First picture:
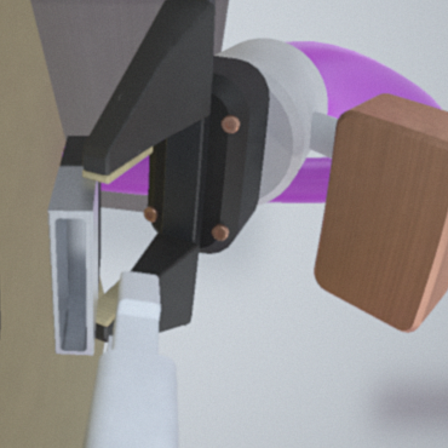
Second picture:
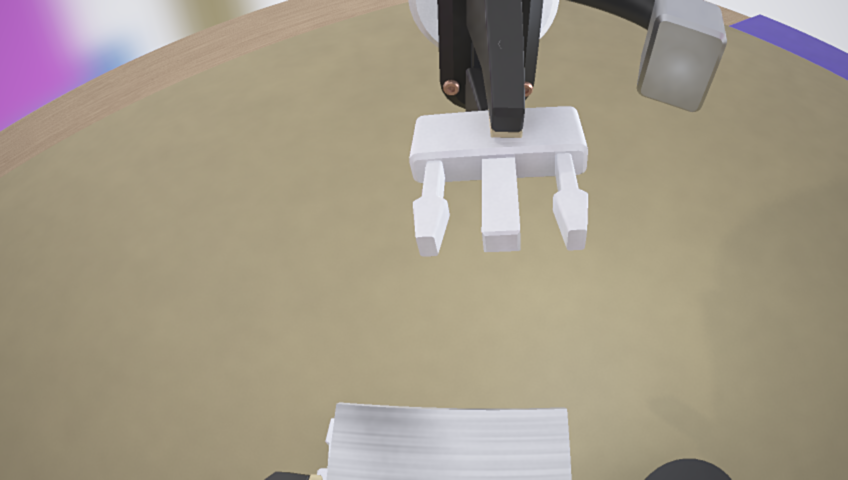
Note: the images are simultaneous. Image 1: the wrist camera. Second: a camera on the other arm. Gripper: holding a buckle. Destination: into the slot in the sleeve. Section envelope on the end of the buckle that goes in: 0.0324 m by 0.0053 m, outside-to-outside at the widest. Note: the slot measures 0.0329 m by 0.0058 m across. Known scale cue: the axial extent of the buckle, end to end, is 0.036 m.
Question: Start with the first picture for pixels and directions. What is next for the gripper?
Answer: Tilt the buckle's back end 3 degrees to the right, pivoting on its leading end. Twist it 7 degrees anticlockwise, as seen from its back end. Shift the buckle 9.8 mm to the left and 8.6 mm away from the viewer. Then push it straight in.

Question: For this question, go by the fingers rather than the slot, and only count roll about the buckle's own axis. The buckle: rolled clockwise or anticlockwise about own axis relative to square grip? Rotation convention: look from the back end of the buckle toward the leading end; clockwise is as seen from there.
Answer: Clockwise
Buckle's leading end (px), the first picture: [123, 352]
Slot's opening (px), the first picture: [71, 290]
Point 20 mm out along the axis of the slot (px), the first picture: [62, 357]
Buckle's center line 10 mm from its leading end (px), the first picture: [119, 397]
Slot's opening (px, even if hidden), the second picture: [451, 415]
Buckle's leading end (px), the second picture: [501, 243]
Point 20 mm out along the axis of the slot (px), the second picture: [454, 308]
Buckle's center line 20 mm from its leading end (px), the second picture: [499, 168]
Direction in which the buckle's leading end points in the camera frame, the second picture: [-0.09, 0.74, -0.66]
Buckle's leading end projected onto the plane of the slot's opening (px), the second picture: [508, 394]
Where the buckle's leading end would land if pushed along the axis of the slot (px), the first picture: [124, 258]

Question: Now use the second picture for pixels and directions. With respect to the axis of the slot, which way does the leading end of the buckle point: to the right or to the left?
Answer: Left
